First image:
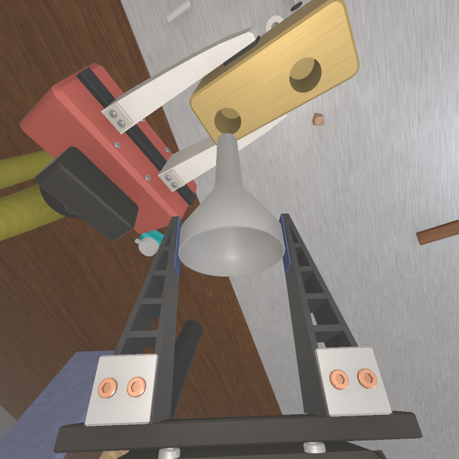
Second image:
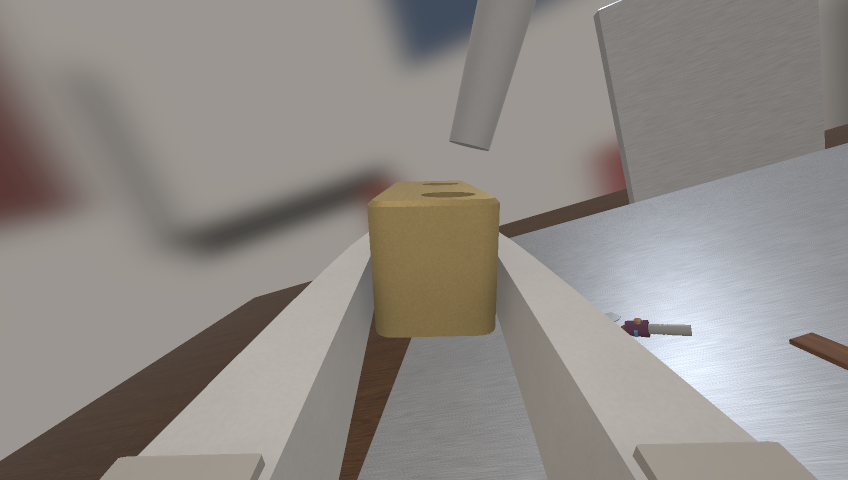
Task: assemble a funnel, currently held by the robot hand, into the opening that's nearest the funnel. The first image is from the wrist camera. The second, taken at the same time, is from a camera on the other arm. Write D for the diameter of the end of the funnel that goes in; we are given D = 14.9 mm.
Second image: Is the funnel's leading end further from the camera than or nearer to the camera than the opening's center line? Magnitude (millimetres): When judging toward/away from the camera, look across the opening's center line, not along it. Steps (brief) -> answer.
The second image: tip at [468, 145], opening at [447, 194]
The first image: tip at [227, 141], opening at [227, 121]
Let g be the gap along the axis, d the offset away from the second image's camera, and s the offset to the right in the second image
s ≈ 6.2 mm
In the second image it looks 13.8 mm out along the axis: 1.0 g + 0.1 d = 13.8
In the first image it looks 2.6 mm across the axis (right is positive): 0.76 d + 0.65 s = 2.6
Solving: g = 14.0 mm, d = -1.9 mm
Answer: nearer, 1.9 mm
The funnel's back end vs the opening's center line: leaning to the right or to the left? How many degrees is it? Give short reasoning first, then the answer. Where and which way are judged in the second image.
Tip at [468, 145]
30 mm back along its center line: [498, 30]
If it were straight, that would be at [470, 27]
The difference has a component of 28.5 px to the right
At about 3.82 px/mm, that's 28.5 / 3.82 = 7.5 mm
Its back end leans asin(7.5 / 30) = 14° that way, so its tip points to the left
Answer: right, 14 degrees
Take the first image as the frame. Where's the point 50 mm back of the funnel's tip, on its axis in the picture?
[229, 207]
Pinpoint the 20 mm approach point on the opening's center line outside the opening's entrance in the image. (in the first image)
[224, 135]
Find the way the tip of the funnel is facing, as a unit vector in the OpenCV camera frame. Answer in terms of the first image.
[-0.03, -0.83, 0.55]
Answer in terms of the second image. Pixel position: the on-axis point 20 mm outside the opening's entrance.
[447, 125]
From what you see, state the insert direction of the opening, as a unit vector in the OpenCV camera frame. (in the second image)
[0.02, 0.96, 0.26]
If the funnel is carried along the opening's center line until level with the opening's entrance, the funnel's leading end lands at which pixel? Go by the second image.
[468, 194]
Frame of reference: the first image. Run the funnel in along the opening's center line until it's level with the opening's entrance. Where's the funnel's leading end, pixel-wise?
[229, 131]
